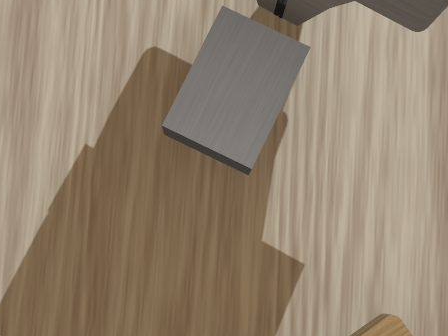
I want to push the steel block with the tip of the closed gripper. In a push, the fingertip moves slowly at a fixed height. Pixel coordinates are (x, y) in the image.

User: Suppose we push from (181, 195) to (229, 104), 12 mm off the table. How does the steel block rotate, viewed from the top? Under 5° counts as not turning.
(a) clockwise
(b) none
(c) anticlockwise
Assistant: b
